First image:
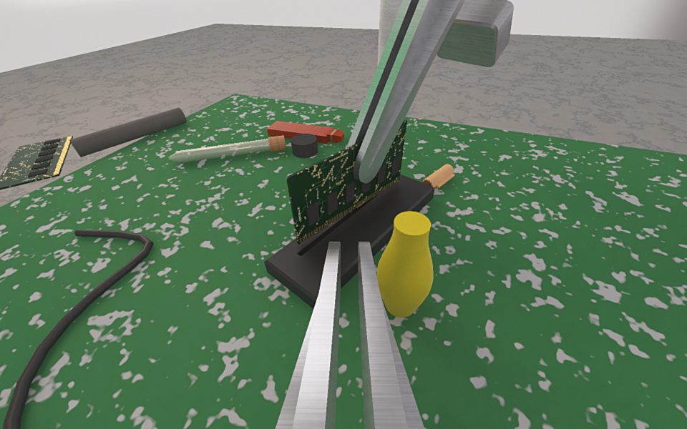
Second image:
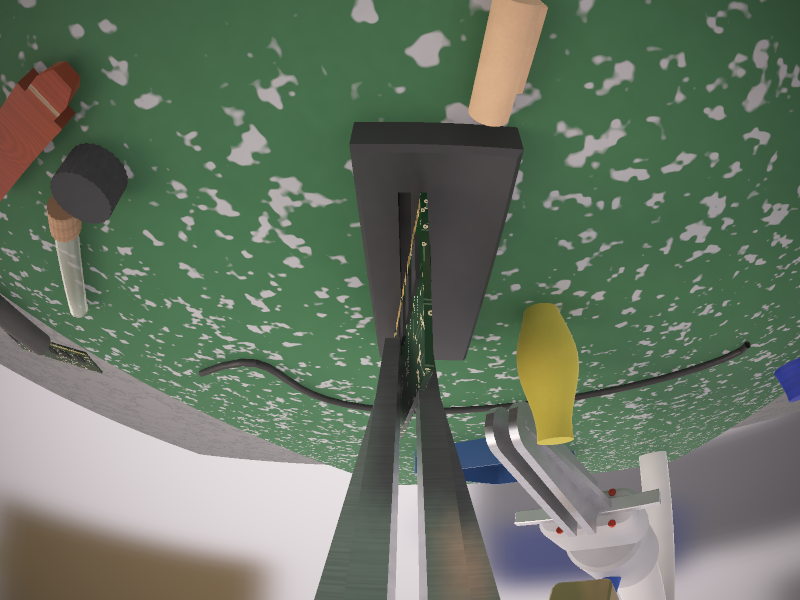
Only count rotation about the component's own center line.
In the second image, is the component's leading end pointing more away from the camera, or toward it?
away
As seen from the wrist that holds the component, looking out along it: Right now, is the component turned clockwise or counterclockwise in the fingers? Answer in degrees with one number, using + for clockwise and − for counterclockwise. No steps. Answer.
6
